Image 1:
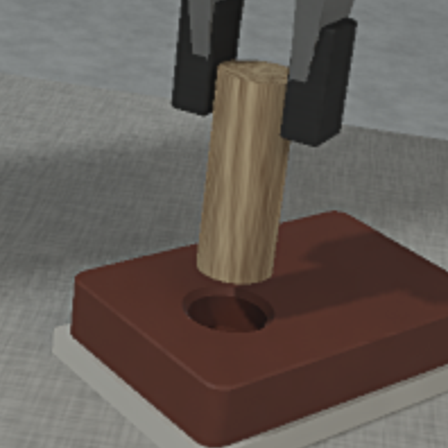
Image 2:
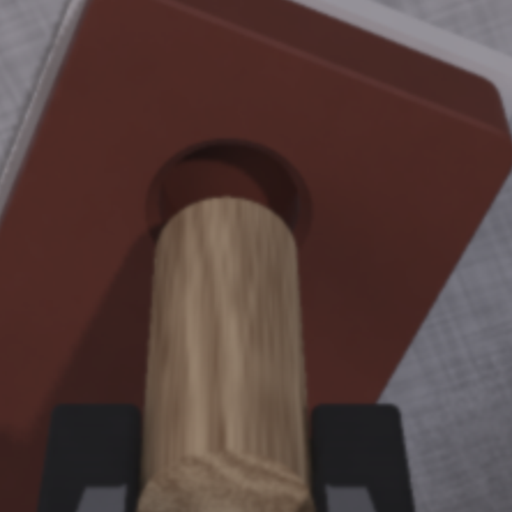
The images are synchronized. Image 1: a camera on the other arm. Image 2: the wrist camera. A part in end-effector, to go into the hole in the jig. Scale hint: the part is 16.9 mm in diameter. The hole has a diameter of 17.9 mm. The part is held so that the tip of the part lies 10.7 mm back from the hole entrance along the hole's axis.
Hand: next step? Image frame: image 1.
It's lined up and straight, so slide it straight in.
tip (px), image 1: [234, 266]
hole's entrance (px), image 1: [228, 308]
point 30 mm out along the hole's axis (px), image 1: [246, 186]
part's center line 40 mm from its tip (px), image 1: [256, 93]
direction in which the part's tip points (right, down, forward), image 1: [-0.10, 0.90, 0.42]
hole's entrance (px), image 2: [228, 212]
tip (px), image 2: [226, 258]
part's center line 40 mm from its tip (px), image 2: [226, 484]
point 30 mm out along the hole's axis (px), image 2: [220, 352]
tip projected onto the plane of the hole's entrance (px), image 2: [228, 212]
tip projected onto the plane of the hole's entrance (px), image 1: [228, 308]

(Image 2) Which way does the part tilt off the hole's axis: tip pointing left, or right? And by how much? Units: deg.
left, 1.8 degrees

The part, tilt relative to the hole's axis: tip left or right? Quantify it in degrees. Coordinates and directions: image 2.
left, 1.8 degrees
